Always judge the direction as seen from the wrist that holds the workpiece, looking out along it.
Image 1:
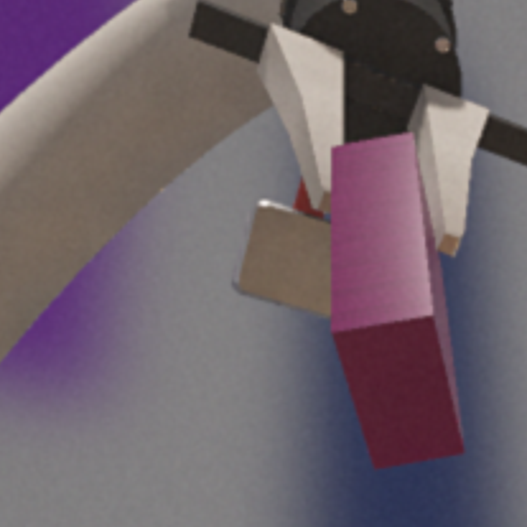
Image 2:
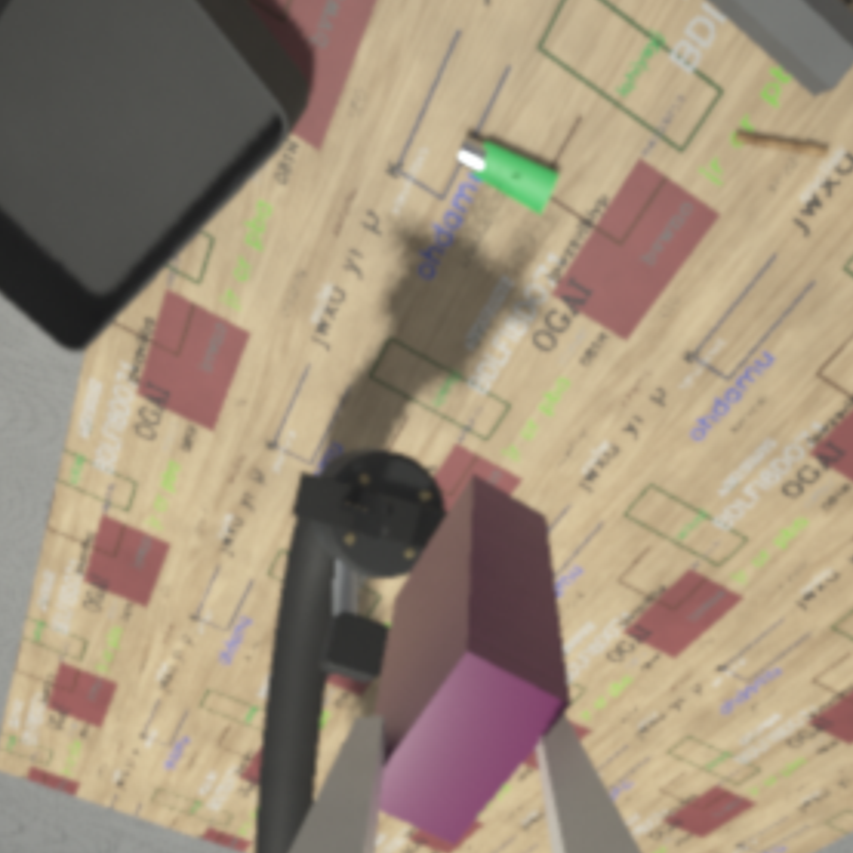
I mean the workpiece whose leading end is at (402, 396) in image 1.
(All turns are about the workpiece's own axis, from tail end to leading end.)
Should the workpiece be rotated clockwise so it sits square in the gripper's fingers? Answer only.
No

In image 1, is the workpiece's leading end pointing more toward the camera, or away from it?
Toward
